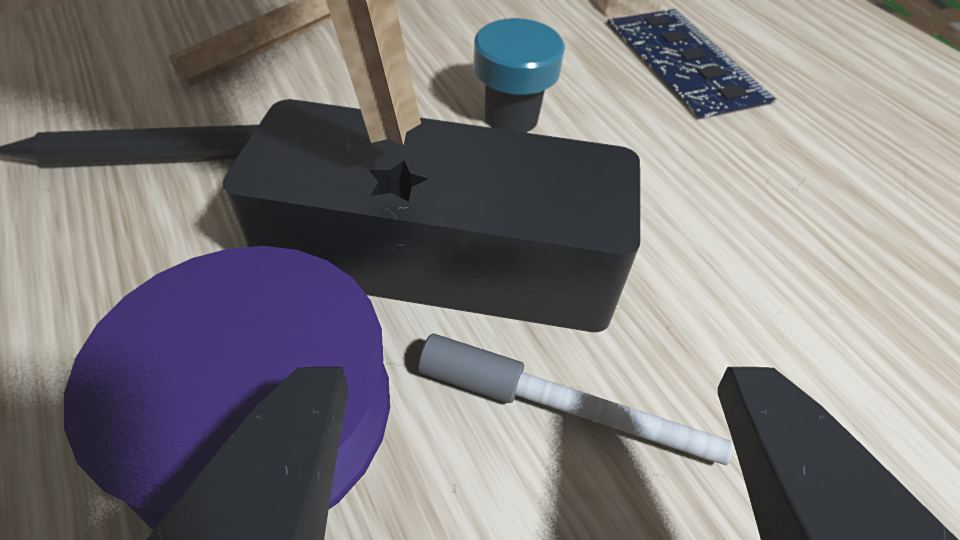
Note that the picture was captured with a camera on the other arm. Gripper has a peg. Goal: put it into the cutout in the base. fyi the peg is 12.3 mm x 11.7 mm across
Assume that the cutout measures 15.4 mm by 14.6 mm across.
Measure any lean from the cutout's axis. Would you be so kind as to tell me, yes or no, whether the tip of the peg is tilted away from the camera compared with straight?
Yes
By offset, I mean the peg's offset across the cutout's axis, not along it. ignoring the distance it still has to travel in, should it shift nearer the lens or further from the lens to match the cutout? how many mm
nearer the lens, 1 mm
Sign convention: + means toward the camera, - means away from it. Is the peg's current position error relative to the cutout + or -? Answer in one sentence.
The error is -.
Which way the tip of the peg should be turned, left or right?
It should be turned to the left.
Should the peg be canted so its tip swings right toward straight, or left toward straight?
Left
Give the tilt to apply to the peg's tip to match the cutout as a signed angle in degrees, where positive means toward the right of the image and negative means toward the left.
-8°
